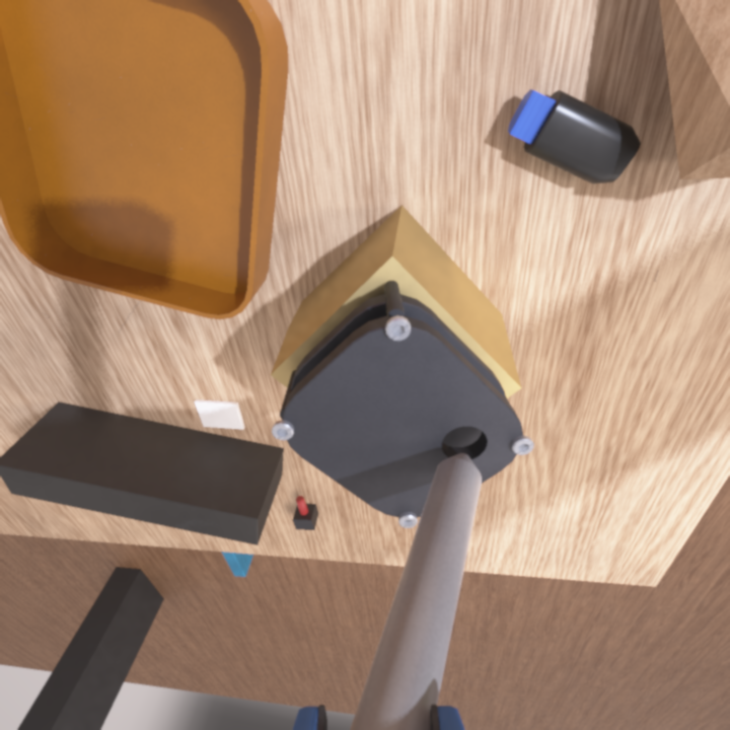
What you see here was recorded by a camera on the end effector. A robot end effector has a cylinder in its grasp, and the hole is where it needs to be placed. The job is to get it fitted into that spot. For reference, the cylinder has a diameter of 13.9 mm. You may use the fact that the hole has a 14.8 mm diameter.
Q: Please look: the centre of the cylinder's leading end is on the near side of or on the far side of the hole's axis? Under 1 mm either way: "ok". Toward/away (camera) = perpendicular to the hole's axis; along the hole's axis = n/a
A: far side
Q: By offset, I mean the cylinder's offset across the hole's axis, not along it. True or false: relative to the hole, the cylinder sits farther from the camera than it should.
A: True
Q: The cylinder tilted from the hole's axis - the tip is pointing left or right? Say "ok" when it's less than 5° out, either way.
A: right
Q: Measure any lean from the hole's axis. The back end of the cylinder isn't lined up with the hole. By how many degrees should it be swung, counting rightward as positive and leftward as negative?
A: +20°
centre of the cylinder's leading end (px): x=463, y=457
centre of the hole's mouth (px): x=464, y=444
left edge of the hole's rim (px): x=442, y=450
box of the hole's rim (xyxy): [441, 426, 487, 461]
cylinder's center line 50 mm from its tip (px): x=425, y=600
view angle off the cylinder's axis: 43°
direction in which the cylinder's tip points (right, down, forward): [0.37, -0.48, 0.79]
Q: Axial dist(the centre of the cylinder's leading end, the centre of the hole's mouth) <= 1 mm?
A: yes
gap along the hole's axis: 0.9 mm
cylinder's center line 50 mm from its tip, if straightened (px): x=509, y=613
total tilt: 21°
